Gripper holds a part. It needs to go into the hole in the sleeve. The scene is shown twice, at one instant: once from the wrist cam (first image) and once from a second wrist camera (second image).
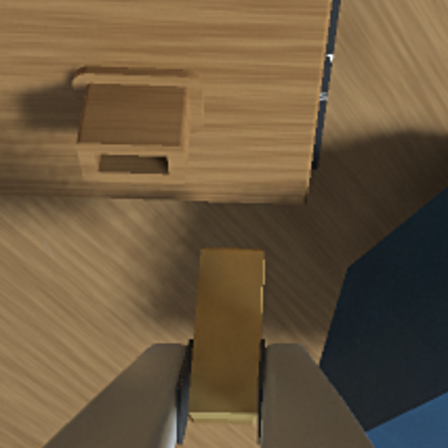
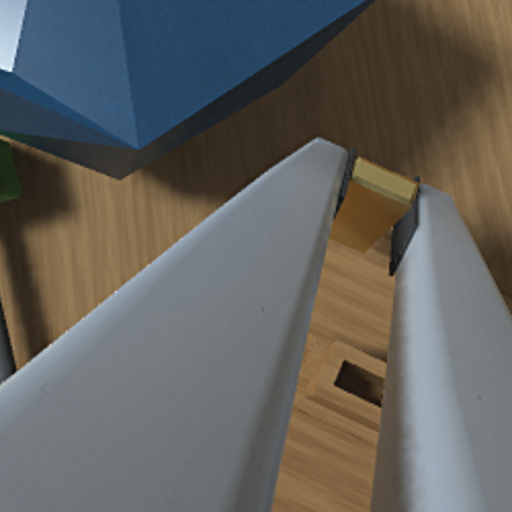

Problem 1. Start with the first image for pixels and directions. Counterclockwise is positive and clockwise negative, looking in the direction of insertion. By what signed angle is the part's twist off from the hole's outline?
+3°

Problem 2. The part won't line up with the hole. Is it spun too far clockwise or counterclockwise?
It's spun 3° too far counterclockwise.

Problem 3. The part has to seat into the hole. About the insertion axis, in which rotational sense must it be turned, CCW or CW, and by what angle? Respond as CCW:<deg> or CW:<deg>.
CW:3

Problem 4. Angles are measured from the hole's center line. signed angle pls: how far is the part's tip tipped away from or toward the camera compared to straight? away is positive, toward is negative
-5°

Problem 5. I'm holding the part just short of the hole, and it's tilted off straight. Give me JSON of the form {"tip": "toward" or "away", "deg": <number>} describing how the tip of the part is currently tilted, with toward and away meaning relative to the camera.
{"tip": "toward", "deg": 5}

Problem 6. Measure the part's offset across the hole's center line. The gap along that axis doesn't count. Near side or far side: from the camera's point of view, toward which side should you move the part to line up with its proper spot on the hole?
Near side

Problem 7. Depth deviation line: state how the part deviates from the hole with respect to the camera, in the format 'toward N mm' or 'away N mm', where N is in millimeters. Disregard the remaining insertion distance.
away 18.6 mm

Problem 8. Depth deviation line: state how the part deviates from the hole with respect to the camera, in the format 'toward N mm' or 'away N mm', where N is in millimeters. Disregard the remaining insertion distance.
away 18.6 mm

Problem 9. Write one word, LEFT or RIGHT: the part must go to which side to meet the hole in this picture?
LEFT
